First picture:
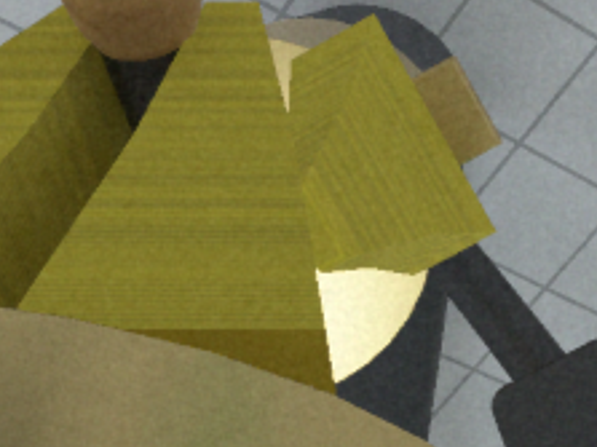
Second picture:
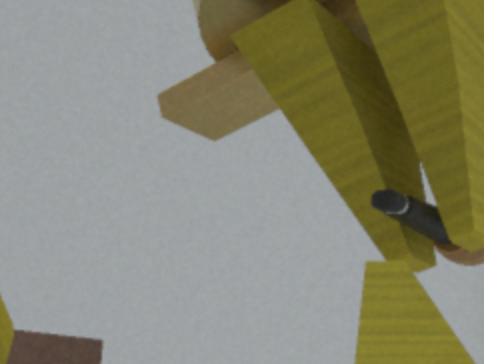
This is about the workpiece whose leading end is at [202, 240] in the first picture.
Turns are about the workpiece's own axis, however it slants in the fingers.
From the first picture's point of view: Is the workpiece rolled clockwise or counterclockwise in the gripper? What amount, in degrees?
counterclockwise, 17.7°

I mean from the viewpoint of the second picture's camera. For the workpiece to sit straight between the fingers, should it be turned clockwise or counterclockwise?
counterclockwise
